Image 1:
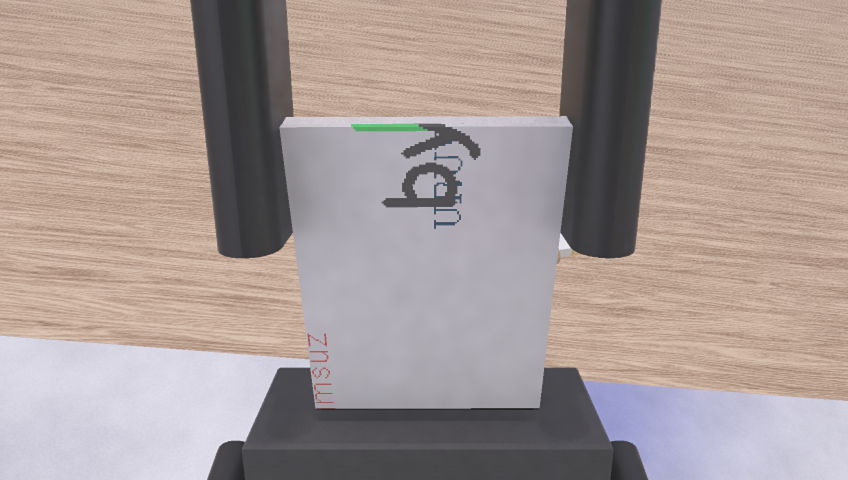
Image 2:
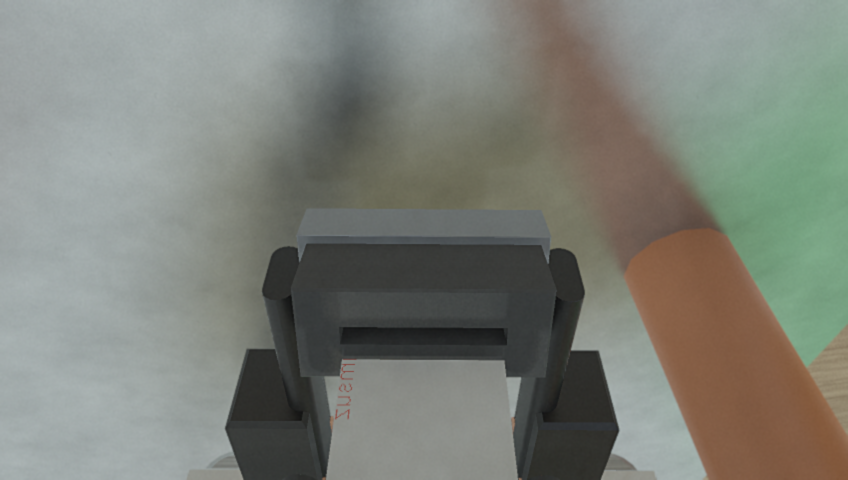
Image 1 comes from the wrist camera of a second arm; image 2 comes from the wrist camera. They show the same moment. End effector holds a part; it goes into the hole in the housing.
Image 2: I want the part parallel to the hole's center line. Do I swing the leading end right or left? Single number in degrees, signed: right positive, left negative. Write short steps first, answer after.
Leading end at (423, 363)
10 mm back along its center line: (422, 421)
If it were straight, that would be at (422, 411)
The difference has a component of 0.3 px left
At about 7.34 px/mm, that's 0.3 / 7.34 = 0.0 mm
Its back end leans asin(0.0 / 10) = 0° that way
Answer: 0

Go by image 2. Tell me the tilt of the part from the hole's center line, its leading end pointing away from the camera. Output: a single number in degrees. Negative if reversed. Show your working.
If it were straight, the part would be seen about 39° from end-on
It's seen about 52° from end-on
Its back end leans 52 - 39 = 13° away from the camera, so its leading end points toward the camera
Answer: -13

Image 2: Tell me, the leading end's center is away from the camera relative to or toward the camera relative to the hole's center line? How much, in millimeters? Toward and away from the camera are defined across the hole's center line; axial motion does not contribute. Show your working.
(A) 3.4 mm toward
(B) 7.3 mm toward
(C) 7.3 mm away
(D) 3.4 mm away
Image 2: leading end at (423, 363), hole at (423, 336)
Image 1: leading end at (427, 402), hole at (427, 401)
Let g be the gap along the axis, d the offset away from image 2's camera, and s the offset to the right in image 2
s ≈ 0.0 mm
In image 2 it looks 4.0 mm out along the axis: 0.6 g + 0.8 d = 4.0
In image 1 it looks -0.1 mm out along the axis: 0.84 g - 0.54 d = -0.1
Solving: g = 2.1 mm, d = 3.4 mm
Answer: D
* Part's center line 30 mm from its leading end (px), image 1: (426, 142)
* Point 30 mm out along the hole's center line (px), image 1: (427, 141)
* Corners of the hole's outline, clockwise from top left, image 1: (320, 394), (534, 394), (539, 409), (316, 409)
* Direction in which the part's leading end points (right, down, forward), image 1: [0.00, 0.86, 0.50]
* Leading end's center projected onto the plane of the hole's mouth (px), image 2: (423, 354)
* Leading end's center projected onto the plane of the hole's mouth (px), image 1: (427, 419)

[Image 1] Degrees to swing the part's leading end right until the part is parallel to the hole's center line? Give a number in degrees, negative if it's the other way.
0

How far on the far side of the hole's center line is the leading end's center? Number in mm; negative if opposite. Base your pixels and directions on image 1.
-3.4
